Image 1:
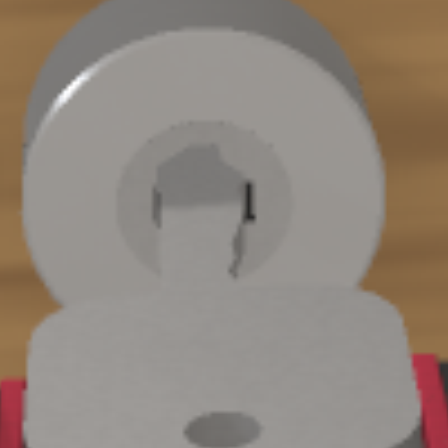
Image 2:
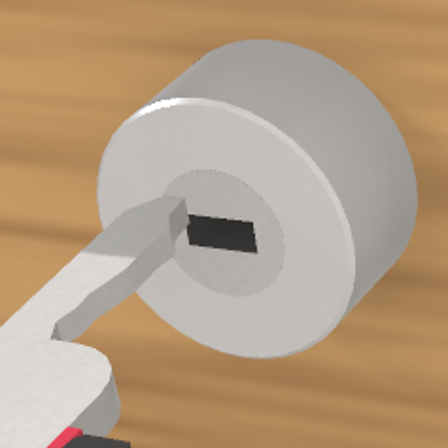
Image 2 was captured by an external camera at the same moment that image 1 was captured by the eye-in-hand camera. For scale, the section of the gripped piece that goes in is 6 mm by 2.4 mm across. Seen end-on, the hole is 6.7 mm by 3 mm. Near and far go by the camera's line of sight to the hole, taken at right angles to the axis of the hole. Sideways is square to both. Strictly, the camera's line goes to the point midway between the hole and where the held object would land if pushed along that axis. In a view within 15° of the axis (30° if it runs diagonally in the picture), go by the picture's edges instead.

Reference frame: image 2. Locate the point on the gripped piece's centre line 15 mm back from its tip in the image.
[78, 304]
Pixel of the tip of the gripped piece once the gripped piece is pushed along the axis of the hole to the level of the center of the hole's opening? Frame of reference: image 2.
[211, 178]
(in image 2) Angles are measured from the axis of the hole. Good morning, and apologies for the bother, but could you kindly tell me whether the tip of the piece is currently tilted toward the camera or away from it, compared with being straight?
Toward
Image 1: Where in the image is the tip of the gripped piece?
[203, 161]
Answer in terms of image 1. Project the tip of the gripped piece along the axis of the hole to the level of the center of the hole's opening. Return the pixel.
[200, 132]
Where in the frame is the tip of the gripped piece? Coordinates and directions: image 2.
[177, 208]
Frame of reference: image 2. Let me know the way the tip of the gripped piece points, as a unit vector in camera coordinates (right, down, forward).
[0.47, -0.50, 0.73]
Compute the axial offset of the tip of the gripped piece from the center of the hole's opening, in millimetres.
6
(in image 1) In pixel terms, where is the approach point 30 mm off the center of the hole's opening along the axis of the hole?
[228, 396]
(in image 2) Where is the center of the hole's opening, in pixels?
[220, 233]
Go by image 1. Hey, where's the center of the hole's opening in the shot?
[204, 204]
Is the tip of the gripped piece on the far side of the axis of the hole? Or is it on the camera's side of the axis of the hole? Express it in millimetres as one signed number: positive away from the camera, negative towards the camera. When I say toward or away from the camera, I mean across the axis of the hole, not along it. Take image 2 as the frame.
-3
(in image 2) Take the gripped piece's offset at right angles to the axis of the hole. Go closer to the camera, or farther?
Farther.
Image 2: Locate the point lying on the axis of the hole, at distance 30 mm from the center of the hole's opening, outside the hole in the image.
[26, 417]
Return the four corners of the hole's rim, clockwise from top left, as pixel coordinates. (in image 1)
[153, 186], [252, 180], [254, 222], [156, 227]
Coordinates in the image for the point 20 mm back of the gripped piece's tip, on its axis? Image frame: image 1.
[213, 298]
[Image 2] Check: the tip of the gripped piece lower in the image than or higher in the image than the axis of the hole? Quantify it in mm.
4 mm higher
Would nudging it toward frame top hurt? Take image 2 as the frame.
Yes
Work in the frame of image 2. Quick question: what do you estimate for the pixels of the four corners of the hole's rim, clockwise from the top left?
[183, 213], [253, 221], [258, 253], [189, 244]
